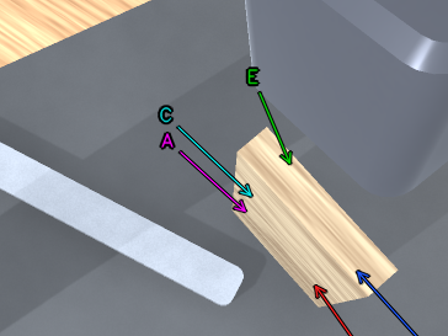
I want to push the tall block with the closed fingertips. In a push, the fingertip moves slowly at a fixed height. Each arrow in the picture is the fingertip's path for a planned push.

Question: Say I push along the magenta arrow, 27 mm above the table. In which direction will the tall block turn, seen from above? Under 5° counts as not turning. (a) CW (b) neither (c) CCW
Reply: b
